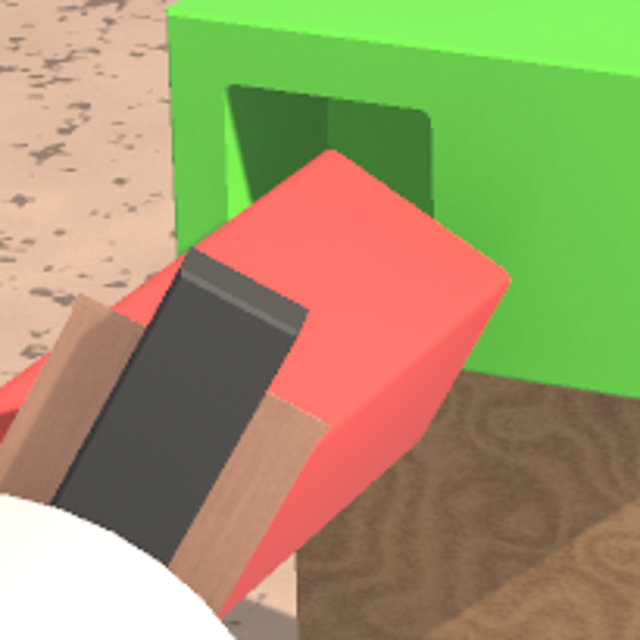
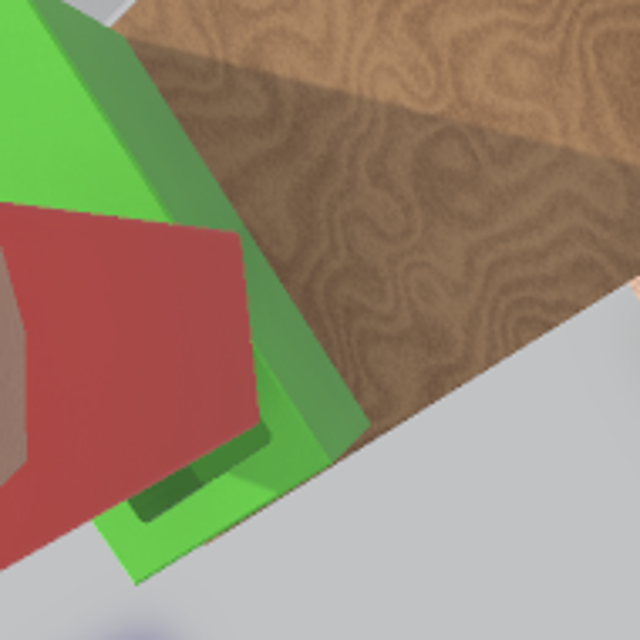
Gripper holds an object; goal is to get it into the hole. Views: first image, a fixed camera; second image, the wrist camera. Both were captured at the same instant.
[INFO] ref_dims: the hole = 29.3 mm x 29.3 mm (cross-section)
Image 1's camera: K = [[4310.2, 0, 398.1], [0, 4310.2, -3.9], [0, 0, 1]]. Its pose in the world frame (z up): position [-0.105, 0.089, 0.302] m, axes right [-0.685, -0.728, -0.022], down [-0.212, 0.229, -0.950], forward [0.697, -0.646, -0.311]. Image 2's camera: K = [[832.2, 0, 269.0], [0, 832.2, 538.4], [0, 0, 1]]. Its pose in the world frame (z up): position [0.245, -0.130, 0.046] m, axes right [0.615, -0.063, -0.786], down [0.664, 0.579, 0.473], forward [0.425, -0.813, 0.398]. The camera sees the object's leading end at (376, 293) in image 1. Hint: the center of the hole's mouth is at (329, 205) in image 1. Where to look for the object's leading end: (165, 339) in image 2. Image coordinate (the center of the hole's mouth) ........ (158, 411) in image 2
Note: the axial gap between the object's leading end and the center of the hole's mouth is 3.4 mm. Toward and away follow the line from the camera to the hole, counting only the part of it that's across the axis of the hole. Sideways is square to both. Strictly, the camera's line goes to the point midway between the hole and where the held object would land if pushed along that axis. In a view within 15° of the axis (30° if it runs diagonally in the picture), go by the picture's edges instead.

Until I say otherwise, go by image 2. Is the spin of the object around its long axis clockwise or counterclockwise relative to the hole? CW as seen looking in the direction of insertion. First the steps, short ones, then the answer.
Across its leading end, its midline runs from (154, 250) to (177, 423)
Matched to the hole, that would run from (118, 266) to (212, 410)
So it's rolled about 29° clockwise
So: clockwise
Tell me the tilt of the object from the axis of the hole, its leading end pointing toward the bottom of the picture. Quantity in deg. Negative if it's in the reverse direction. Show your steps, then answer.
Leading end at (165, 339)
30 mm back along its center line: (70, 357)
If it were straight, that would be at (70, 357)
The difference has a component of 0.0 px toward the top of the picture
At about 8.3 px/mm, that's 0.0 / 8.3 = 0.0 mm
Its rear end leans asin(0.0 / 30) = 0° that way
So: 0
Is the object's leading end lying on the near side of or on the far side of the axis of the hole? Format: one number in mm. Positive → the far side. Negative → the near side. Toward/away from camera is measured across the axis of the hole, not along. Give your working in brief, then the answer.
Image 2: leading end at (165, 339), hole at (158, 411)
Image 1: leading end at (376, 293), hole at (329, 205)
Let g be the gap along the axis, d the offset away from image 2's camera, and s the offset downward in image 2
s ≈ -10.6 mm
In image 2 it looks -5.3 mm out along the axis: 0.43 g + 0.9 d + 0.08 s = -5.3
In image 1 it looks 2.0 mm out along the axis: 0.55 g - 0.71 d + 0.43 s = 2.0
Solving: g = 3.4 mm, d = -6.6 mm
So: -6.6
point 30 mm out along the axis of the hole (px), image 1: (220, 287)
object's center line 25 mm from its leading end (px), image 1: (287, 365)
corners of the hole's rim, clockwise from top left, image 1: (223, 82), (431, 111), (435, 328), (231, 295)
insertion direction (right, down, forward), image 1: [0.43, -0.29, 0.86]
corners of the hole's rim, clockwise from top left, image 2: (48, 385), (174, 283), (275, 439), (144, 526)
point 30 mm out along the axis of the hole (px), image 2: (67, 446)
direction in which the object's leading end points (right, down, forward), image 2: [0.28, -0.30, 0.91]
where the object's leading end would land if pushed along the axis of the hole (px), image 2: (174, 337)
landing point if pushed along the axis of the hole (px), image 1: (387, 284)
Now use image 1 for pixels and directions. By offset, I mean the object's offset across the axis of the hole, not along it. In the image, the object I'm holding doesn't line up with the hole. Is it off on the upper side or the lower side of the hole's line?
lower
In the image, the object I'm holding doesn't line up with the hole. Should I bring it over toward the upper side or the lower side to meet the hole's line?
upper
